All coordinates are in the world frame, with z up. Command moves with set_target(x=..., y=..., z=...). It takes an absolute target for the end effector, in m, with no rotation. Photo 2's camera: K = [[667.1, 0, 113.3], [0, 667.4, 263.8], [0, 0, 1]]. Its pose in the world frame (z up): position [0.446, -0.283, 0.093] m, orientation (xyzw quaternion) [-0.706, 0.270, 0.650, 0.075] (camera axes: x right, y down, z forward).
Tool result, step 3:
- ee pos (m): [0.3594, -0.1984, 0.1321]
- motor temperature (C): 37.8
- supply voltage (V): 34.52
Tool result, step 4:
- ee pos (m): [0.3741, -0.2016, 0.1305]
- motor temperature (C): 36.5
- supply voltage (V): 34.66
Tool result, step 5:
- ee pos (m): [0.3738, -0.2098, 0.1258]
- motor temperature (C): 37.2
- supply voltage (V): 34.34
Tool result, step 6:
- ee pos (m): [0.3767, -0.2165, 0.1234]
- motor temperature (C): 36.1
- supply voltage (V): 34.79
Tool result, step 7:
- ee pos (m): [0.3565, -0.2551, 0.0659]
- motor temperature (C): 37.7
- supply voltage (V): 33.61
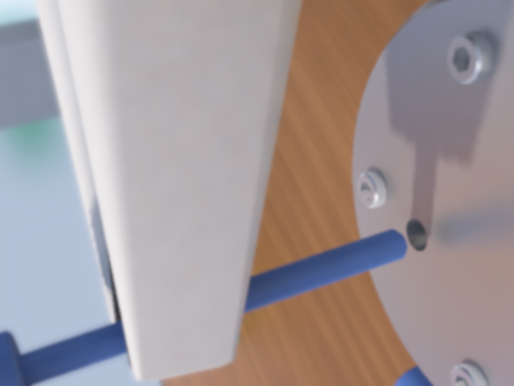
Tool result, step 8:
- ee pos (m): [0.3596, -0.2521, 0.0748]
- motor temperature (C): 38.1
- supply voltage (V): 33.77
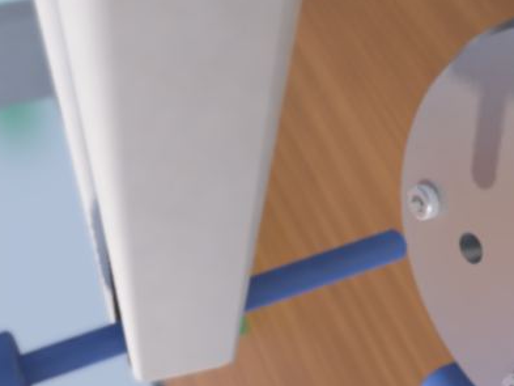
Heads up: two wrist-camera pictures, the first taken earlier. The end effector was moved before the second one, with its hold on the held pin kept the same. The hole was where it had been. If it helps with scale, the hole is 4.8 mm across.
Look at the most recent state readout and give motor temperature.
38.1 C
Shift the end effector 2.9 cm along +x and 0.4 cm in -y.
set_target(x=0.3886, y=-0.2561, z=0.0748)
